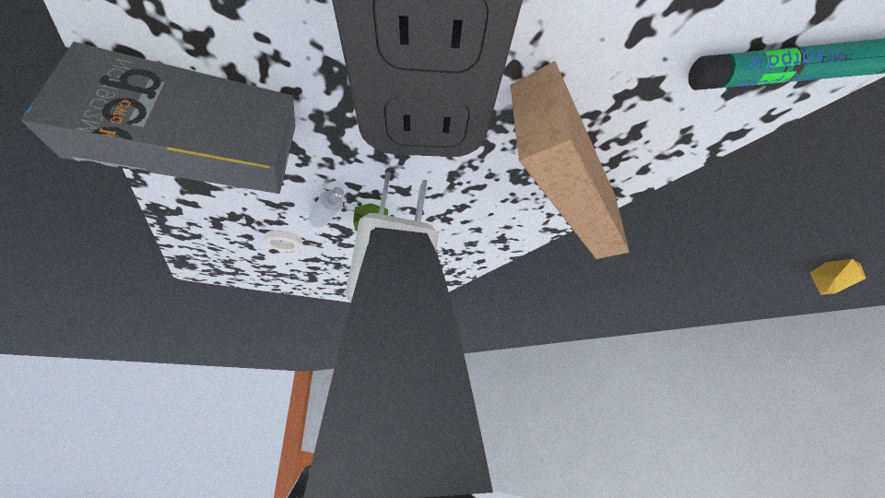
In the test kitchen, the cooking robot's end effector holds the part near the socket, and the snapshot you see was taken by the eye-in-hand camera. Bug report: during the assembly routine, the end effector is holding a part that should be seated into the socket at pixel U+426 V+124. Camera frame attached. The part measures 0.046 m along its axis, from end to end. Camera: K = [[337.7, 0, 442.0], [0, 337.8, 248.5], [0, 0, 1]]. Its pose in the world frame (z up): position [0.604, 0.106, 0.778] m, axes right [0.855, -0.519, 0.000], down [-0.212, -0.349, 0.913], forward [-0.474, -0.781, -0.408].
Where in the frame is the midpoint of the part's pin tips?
(406, 178)

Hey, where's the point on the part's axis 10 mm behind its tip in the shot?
(401, 205)

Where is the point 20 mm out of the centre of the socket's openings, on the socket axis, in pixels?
(425, 175)

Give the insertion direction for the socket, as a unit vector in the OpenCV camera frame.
[0.00, -0.91, 0.41]

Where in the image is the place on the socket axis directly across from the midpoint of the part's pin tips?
(426, 149)

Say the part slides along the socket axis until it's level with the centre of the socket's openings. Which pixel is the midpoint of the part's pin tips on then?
(407, 155)

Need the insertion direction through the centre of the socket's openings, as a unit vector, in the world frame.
[0.00, 0.00, -1.00]

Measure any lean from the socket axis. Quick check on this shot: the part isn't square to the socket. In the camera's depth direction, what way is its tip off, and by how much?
Toward the camera, 12.6°

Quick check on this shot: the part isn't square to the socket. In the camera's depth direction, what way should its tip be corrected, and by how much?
Away from the camera, 12.6°

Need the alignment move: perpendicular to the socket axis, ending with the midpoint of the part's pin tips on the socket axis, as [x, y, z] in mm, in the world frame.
[14.6, 9.1, 0.0]

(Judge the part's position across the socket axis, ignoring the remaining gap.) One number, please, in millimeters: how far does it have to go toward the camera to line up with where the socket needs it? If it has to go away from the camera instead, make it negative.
+16.0 mm

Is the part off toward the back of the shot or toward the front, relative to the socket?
Toward the back

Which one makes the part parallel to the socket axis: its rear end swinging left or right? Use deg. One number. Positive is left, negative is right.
-6.3

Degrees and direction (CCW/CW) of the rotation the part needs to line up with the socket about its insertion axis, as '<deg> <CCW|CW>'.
10.9 CCW

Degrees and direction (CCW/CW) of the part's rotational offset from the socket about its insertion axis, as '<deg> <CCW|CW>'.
10.9 CW
